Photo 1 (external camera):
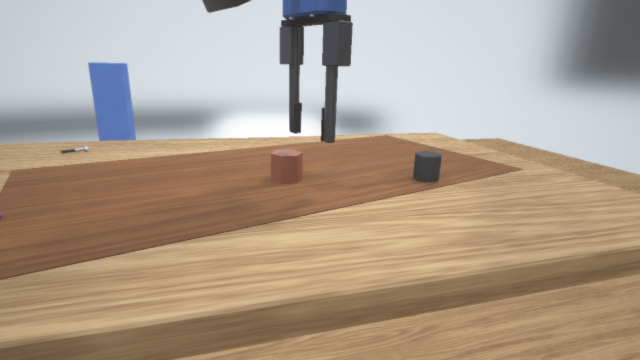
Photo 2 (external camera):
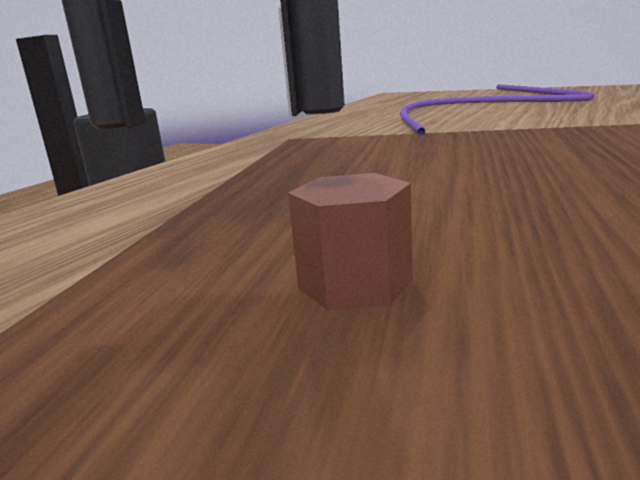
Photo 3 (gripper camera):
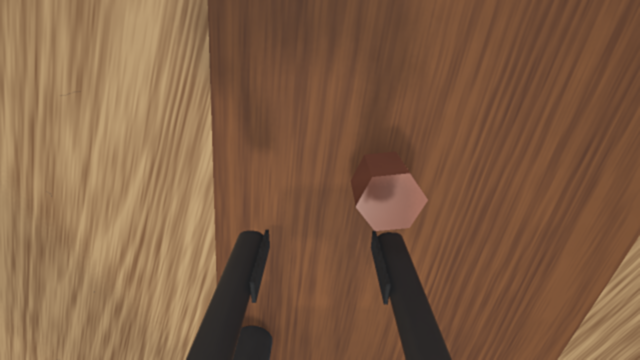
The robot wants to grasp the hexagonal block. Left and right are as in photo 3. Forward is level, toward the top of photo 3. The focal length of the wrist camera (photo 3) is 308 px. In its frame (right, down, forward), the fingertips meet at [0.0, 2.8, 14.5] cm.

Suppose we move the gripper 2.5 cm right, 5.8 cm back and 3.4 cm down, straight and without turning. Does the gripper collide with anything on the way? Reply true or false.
false
